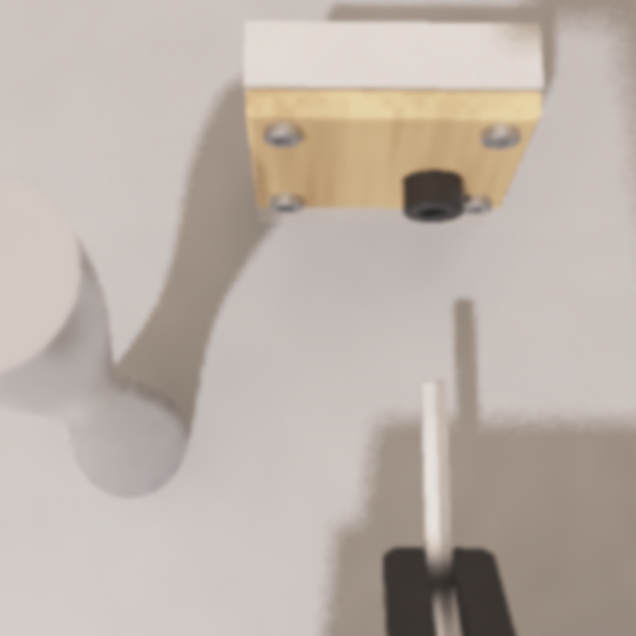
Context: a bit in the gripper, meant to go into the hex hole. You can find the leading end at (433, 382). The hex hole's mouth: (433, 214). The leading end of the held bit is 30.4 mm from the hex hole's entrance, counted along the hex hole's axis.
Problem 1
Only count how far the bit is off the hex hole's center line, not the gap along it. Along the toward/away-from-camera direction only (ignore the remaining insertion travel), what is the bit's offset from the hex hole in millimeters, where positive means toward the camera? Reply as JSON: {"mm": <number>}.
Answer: {"mm": 8}
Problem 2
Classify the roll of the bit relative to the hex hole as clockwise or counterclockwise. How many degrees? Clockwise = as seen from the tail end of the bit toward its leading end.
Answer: Can't tell exactly from this view: somewhere between 30 degrees clockwise and 10 degrees counterclockwise. I'd look again from closer, or from another side.
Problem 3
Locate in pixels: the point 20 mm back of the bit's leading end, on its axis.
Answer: (437, 512)
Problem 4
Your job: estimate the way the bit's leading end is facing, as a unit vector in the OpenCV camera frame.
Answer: [0.00, -0.95, 0.32]
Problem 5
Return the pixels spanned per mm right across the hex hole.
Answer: 5.9
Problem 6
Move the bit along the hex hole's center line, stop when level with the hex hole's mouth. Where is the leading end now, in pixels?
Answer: (429, 199)
